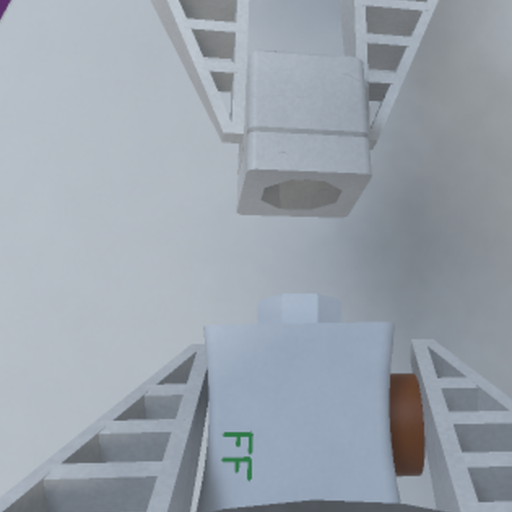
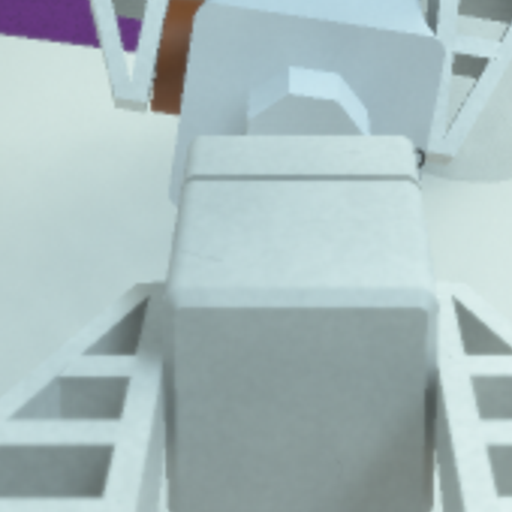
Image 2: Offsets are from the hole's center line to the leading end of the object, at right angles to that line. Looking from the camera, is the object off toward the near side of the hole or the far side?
Far side
